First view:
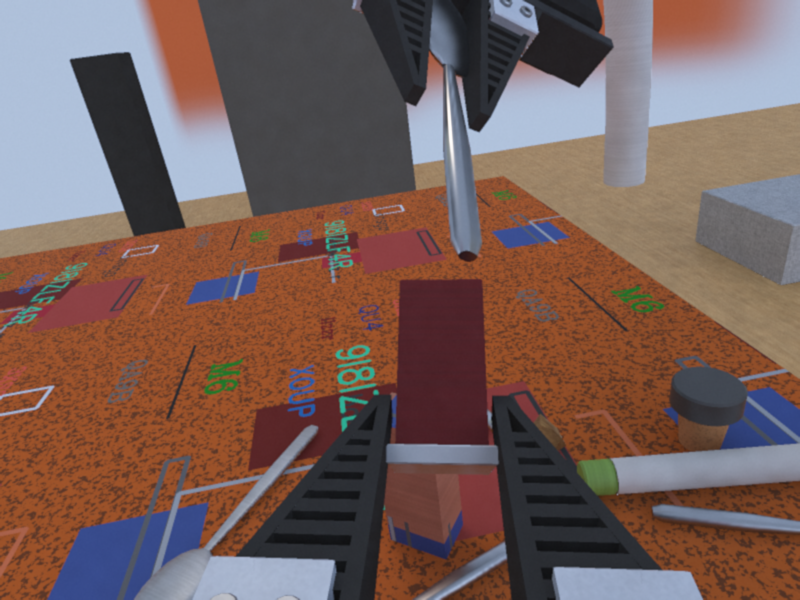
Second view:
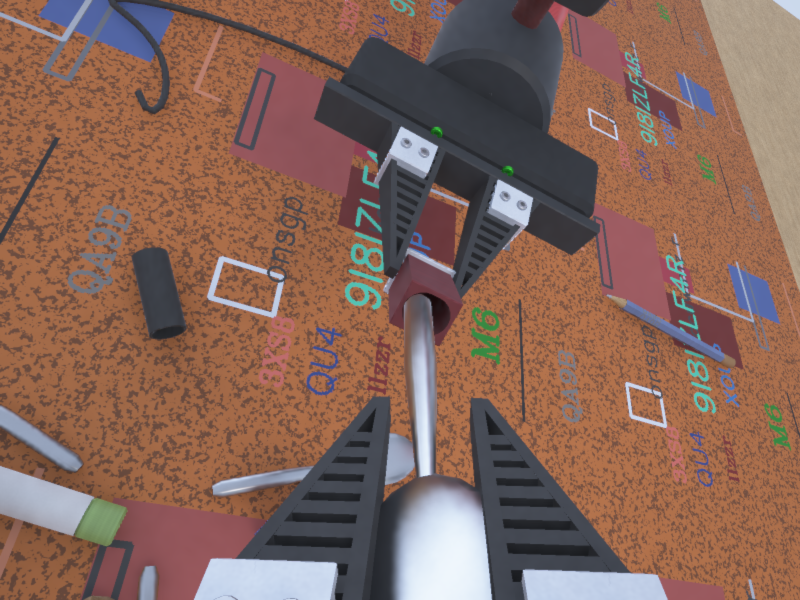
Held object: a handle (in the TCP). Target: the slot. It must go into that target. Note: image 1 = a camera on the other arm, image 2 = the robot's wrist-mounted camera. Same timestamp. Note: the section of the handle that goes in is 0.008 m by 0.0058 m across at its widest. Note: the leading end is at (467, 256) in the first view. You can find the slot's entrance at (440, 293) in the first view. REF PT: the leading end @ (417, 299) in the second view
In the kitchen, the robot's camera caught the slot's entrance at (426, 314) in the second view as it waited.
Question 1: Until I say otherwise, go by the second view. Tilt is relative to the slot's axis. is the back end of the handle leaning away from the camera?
yes
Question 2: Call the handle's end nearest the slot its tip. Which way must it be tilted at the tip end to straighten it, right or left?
left
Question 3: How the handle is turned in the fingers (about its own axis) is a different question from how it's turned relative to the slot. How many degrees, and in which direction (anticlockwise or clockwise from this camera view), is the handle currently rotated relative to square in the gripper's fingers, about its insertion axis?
15°, anticlockwise
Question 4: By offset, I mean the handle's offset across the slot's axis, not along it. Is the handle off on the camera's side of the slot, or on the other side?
the camera's side
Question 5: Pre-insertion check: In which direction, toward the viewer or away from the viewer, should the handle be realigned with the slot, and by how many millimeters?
Away from the viewer, 7.7 mm
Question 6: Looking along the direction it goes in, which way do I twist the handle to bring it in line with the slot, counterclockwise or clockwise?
Twist it 44° clockwise.
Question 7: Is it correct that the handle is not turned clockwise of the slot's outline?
Yes
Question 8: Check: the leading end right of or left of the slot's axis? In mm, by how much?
1.8 mm left
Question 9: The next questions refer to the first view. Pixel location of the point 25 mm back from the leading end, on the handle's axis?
(459, 178)
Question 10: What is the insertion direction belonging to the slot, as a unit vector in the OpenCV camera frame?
[-0.02, 0.92, -0.39]
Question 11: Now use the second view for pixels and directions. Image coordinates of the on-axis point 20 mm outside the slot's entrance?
(431, 338)
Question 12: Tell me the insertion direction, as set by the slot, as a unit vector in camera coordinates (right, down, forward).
[-0.02, -0.31, 0.95]
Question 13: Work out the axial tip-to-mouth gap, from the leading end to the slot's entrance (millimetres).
7.1
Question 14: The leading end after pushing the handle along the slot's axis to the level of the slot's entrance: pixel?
(415, 292)
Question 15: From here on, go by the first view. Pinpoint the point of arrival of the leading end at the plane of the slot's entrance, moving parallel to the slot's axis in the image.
(468, 284)
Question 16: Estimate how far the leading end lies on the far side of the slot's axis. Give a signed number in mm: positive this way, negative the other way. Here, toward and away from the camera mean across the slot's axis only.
-4.7
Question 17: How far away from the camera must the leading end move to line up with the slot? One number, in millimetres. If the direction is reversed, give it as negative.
4.7
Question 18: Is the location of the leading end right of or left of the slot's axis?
right
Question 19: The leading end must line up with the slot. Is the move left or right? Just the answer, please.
left
